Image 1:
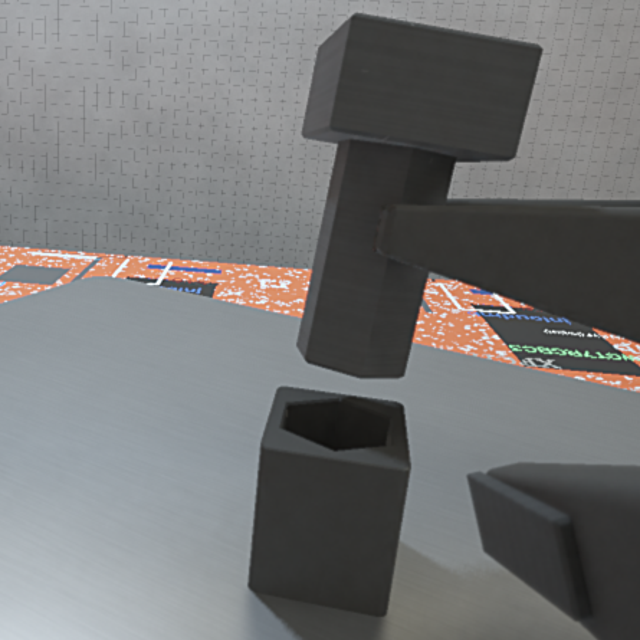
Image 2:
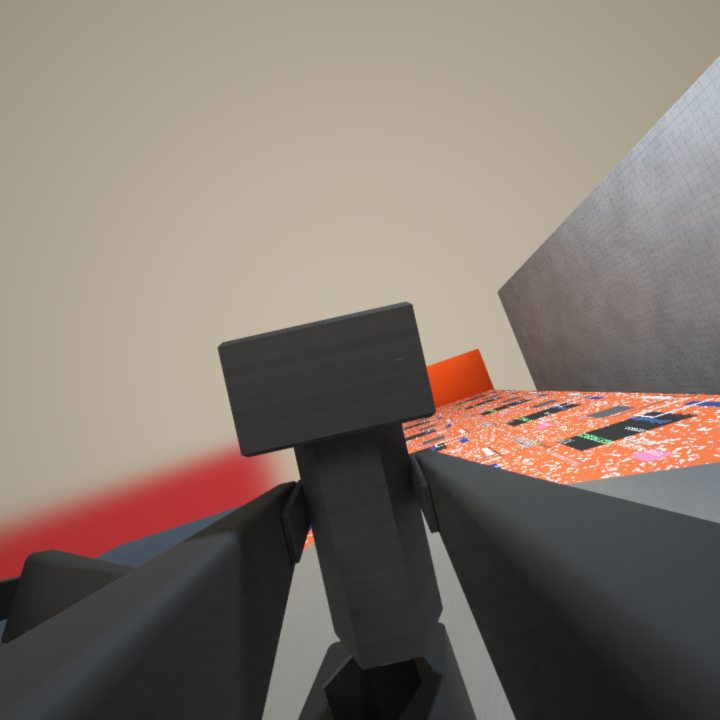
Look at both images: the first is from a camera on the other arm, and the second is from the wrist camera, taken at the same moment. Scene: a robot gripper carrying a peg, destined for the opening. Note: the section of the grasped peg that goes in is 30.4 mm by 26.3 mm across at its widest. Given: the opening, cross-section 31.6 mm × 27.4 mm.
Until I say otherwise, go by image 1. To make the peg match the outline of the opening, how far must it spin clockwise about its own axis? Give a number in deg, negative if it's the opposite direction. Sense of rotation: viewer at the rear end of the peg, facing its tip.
12.3
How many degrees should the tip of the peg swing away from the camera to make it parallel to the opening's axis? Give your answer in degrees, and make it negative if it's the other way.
7.9
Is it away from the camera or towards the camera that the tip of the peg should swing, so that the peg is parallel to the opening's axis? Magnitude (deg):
7.9 degrees away
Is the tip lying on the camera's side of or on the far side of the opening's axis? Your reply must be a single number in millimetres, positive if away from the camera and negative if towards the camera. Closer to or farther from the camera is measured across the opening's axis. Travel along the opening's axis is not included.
9.4
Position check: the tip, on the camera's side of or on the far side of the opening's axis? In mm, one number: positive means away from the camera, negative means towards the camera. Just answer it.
9.4
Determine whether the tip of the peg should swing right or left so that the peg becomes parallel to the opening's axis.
right
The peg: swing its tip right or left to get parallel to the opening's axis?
right
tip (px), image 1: (347, 363)
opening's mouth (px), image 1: (337, 422)
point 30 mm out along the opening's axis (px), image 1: (350, 314)
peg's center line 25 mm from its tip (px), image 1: (367, 273)
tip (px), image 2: (389, 624)
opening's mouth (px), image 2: (374, 677)
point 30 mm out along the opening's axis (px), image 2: (340, 568)
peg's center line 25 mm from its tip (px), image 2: (369, 535)
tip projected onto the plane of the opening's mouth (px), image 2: (406, 674)
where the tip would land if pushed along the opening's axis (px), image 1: (341, 408)
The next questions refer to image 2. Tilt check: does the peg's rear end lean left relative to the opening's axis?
no
